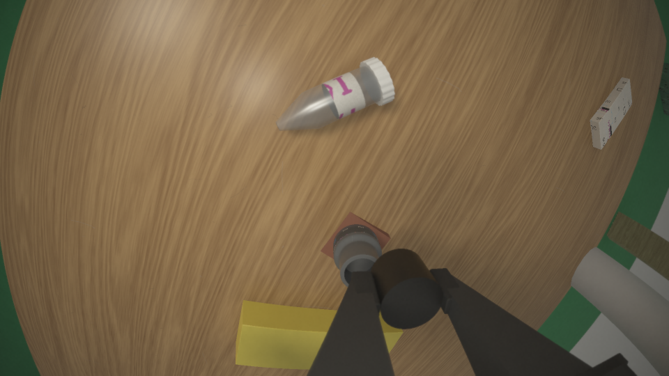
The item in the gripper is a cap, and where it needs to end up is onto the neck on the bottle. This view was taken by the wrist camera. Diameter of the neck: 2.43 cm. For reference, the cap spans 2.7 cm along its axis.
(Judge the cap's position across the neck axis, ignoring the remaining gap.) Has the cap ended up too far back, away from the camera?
No
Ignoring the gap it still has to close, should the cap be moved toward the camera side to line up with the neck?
No
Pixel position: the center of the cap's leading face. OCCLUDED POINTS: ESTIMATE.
[397, 272]
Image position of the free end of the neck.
[361, 273]
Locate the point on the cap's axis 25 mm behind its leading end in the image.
[411, 301]
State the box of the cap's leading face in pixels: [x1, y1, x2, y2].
[370, 248, 423, 295]
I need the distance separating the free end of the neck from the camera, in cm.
16.4 cm
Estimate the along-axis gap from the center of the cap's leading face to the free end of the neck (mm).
18.0 mm
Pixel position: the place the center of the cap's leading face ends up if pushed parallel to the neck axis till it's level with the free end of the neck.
[390, 256]
